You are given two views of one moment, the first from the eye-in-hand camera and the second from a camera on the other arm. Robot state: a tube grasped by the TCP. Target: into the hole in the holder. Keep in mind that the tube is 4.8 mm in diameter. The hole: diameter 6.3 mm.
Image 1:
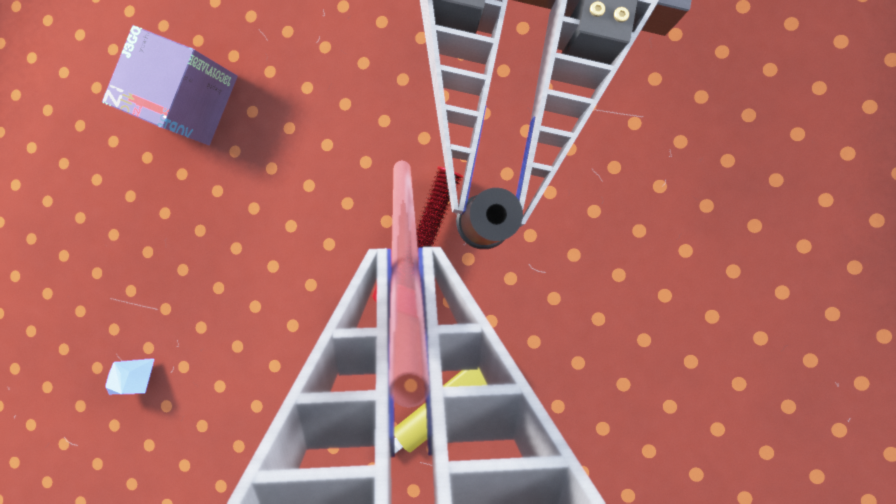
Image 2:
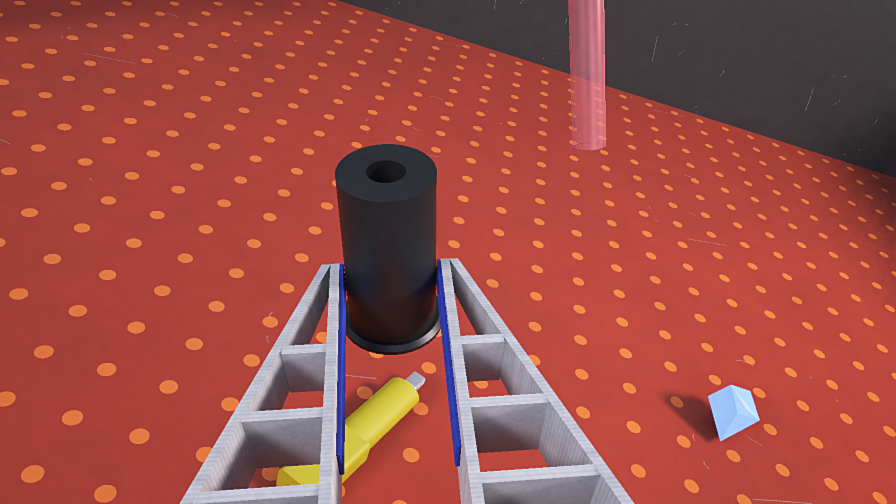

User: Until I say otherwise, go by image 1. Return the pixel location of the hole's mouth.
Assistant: [496, 214]
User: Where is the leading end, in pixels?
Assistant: [402, 169]
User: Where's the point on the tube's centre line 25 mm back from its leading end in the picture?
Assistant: [402, 189]
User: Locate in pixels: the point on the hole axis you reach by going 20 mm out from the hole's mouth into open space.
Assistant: [506, 208]
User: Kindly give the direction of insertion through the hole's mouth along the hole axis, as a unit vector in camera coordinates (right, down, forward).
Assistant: [-0.07, 0.03, 1.00]
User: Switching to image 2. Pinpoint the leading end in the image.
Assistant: [589, 146]
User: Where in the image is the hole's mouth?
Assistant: [386, 171]
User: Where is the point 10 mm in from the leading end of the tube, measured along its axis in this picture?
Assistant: [587, 77]
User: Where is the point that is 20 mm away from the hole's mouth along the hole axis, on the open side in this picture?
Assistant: [380, 52]
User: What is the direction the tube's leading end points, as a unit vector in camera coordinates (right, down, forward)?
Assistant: [0.09, 0.93, 0.37]
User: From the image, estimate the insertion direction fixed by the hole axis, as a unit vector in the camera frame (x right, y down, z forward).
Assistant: [-0.02, 0.76, 0.65]
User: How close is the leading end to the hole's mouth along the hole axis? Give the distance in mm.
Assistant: 7 mm
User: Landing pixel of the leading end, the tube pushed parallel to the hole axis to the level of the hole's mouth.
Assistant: [582, 187]
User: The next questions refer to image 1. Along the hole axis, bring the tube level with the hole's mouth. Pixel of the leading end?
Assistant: [402, 172]
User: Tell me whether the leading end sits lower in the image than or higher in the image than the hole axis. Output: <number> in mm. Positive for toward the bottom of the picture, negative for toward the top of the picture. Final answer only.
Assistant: -12
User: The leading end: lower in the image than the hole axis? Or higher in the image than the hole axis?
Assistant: higher
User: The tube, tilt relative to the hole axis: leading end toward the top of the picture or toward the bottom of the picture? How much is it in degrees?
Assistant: up, 20°
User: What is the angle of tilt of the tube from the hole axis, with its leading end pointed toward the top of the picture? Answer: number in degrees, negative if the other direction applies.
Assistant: 20
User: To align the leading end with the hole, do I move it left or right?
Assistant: right
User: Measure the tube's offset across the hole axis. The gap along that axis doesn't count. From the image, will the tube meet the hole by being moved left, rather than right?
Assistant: No
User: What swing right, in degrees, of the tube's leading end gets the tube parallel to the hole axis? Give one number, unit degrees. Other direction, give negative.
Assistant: 0
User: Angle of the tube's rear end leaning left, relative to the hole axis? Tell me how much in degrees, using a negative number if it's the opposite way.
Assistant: 0
